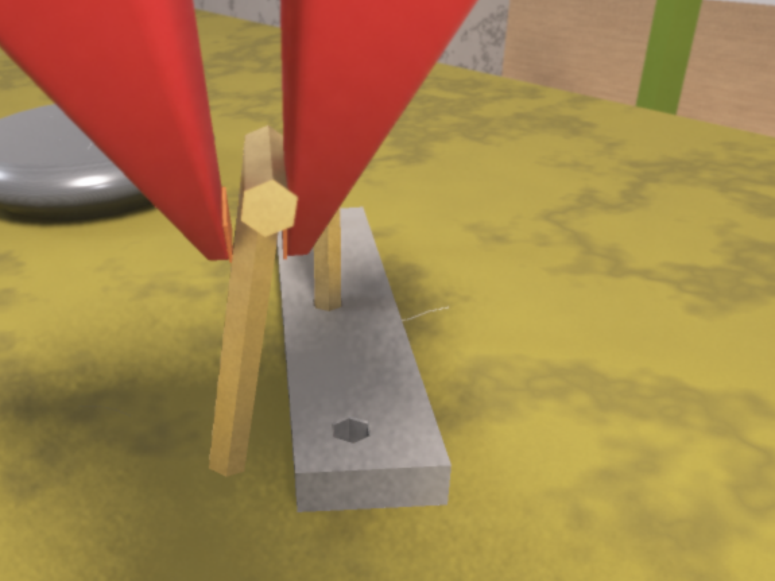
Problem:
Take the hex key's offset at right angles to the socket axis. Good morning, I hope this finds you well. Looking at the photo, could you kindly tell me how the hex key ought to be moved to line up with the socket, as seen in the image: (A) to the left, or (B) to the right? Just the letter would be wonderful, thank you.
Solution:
B
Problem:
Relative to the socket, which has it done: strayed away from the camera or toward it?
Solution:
toward
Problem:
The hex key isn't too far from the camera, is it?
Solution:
No, it isn't.
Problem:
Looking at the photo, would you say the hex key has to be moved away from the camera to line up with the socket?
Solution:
Yes
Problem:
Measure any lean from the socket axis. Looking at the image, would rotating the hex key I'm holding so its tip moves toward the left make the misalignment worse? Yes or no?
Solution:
Yes
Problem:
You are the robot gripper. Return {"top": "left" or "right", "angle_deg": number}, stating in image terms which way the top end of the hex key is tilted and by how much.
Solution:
{"top": "right", "angle_deg": 10}
